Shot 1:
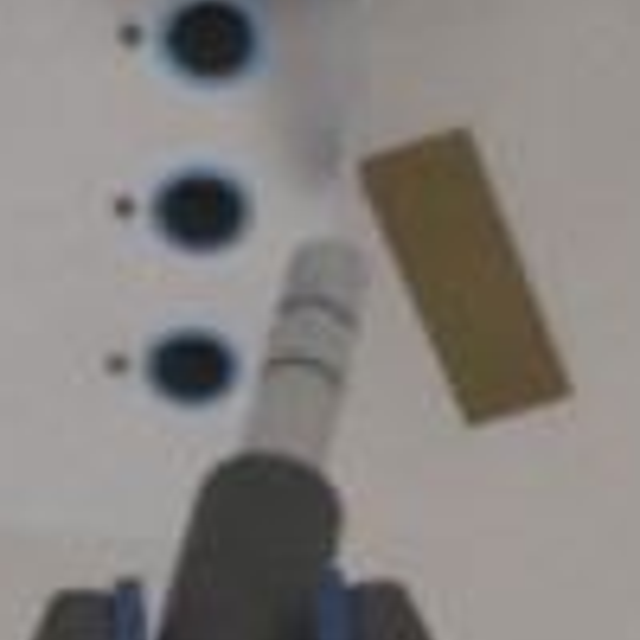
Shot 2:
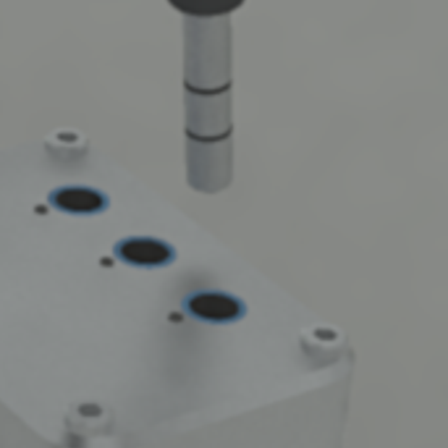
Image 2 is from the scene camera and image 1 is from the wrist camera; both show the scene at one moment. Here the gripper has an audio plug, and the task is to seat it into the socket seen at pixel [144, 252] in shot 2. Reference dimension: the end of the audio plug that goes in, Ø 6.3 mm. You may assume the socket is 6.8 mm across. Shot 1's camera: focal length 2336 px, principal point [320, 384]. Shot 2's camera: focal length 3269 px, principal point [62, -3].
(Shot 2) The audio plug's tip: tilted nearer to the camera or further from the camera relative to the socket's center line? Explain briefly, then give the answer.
Tip at [209, 184]
20 mm back along its center line: [207, 59]
If it were straight, that would be at [223, 51]
The difference has a component of 8.1 px nearer to the camera
At about 3.46 px/mm, that's 8.1 / 3.46 = 2.3 mm
Its back end leans asin(2.3 / 20) = 7° that way, so its tip points further from the camera
Final answer: Further

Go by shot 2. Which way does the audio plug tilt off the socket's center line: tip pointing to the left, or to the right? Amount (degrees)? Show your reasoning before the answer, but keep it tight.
Tip at [209, 184]
20 mm back along its center line: [207, 59]
If it were straight, that would be at [223, 51]
The difference has a component of 15.1 px to the left
At about 7.64 px/mm, that's 15.1 / 7.64 = 2.0 mm
Its back end leans asin(2.0 / 20) = 6° that way, so its tip points to the right
Final answer: 6° right

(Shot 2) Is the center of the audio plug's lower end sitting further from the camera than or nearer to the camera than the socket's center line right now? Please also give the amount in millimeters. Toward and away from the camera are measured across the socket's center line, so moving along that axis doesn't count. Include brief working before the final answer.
Shot 2: tip at [209, 184], socket at [144, 252]
Shot 1: tip at [330, 264], socket at [201, 211]
Let g be the gap along the axis, d the offset away from shot 2's camera, and s the offset to the right in shot 2
s ≈ 7.7 mm
In shot 2 it looks 9.9 mm out along the axis: 0.86 g + 0.51 d - 0.01 s = 9.9
In shot 1 it looks 3.6 mm out along the axis: 0.53 g - 0.66 d + 0.54 s = 3.6
Solving: g = 7.5 mm, d = 6.9 mm
Final answer: 6.9 mm further

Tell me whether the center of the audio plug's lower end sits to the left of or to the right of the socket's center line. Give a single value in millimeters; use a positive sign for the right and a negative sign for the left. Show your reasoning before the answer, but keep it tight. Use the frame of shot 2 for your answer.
Tip at [209, 184], socket at [144, 252]
Gap along the axis ≈ 7.5 mm
Pushed straight in, it lands at [204, 232]
Its miss has a component of 57.2 px to the right
Scale that way ≈ 7.46 px/mm
Offset = 57.2 / 7.46 = 7.7 mm
Final answer: 7.7
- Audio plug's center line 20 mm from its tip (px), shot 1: [292, 421]
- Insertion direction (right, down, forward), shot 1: [-0.01, -0.59, 0.81]
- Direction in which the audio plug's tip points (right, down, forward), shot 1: [0.14, -0.60, 0.79]
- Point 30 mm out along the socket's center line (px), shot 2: [163, 52]
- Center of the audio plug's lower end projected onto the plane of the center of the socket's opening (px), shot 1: [329, 213]
